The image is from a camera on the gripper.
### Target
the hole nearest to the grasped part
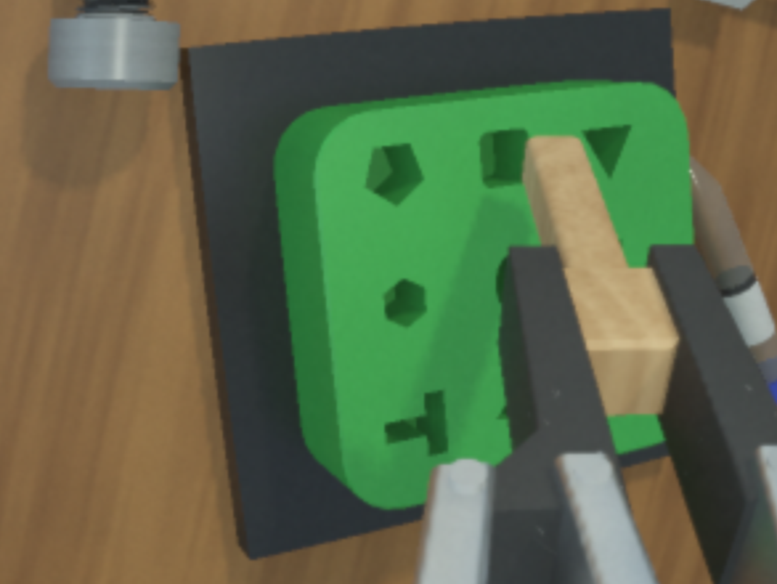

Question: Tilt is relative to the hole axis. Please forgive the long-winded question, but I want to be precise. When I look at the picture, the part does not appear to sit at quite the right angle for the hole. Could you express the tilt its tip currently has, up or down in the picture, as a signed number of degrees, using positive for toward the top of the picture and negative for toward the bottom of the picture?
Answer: +29°

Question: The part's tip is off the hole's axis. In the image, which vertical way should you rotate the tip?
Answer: Down

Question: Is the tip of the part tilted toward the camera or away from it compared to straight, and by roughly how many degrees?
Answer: Away from the camera, 14°

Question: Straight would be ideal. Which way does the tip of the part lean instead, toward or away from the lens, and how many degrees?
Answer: Away from the lens, 14°

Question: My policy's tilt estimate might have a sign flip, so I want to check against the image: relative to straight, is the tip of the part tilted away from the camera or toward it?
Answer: The tip is tilted away from the camera.

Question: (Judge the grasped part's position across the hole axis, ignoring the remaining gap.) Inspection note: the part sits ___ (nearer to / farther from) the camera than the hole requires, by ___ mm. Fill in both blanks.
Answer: Farther from, 3 mm

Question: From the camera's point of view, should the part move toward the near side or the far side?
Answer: Toward the near side.

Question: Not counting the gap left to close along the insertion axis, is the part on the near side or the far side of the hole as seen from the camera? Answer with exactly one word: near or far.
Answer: far
